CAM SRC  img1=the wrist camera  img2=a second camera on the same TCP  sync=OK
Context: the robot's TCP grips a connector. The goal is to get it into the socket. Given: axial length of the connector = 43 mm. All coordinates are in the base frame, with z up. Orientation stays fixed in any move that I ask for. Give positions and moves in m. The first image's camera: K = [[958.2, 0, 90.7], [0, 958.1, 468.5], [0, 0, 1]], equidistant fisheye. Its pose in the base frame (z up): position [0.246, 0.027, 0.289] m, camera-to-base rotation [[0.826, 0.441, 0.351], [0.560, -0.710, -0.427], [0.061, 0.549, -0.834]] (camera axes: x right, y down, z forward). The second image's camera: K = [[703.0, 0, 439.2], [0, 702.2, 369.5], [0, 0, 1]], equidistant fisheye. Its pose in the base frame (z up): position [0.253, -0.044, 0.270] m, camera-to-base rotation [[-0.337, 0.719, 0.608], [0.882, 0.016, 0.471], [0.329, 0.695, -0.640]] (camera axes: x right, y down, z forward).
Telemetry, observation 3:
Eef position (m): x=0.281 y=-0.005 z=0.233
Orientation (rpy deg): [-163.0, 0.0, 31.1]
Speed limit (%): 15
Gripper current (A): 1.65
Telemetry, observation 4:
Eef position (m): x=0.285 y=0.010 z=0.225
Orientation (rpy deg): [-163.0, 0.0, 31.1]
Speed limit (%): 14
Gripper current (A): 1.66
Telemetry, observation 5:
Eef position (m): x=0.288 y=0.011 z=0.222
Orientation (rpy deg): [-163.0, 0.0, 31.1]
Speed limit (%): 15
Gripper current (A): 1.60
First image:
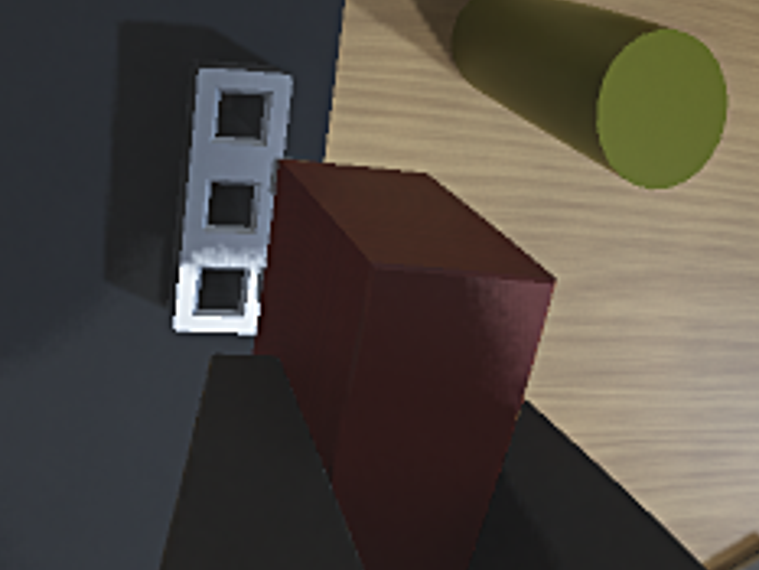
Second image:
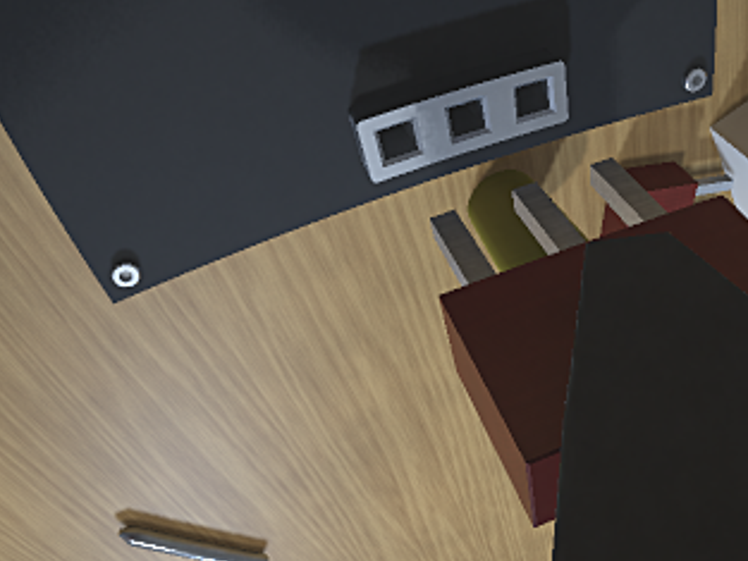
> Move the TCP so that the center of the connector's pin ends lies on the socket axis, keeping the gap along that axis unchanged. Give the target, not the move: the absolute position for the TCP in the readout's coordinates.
x=0.288 y=0.012 z=0.222
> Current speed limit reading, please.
15%
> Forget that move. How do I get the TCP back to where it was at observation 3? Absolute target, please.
x=0.281 y=-0.005 z=0.233
